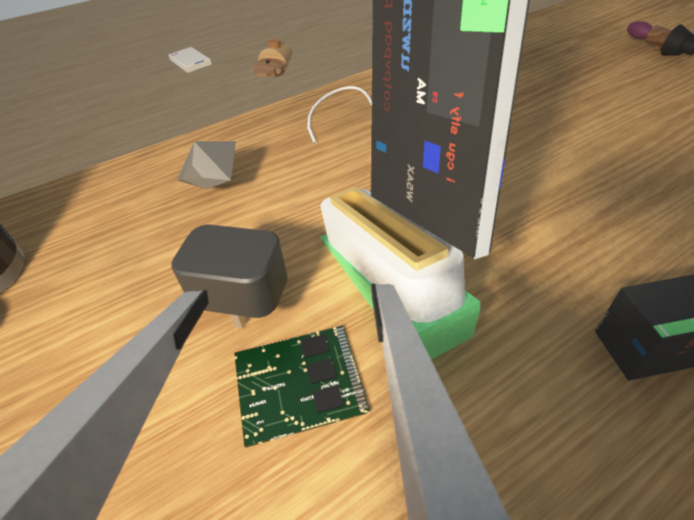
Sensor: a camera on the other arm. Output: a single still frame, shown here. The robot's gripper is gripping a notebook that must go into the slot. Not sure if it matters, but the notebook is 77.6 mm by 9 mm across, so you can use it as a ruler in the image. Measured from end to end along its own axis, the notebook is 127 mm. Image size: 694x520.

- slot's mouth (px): (380, 219)
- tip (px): (422, 221)
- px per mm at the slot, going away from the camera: 1.0
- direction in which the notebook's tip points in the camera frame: [0.02, 0.87, 0.49]
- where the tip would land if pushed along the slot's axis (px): (422, 224)
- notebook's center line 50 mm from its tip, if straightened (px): (412, 114)
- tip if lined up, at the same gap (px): (380, 216)

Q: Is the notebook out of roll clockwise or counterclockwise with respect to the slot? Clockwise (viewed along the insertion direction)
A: counterclockwise

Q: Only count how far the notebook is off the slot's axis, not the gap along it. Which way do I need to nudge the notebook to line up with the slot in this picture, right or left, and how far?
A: Left, 19.3 mm

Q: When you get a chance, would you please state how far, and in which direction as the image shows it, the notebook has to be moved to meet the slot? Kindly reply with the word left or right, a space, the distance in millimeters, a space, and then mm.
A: left 19.3 mm

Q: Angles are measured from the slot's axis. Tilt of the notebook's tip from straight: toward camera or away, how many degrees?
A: Toward, 5°

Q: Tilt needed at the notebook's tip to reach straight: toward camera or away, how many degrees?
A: Away, 5°

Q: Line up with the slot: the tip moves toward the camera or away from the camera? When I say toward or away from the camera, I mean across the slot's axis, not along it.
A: away
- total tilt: 10°
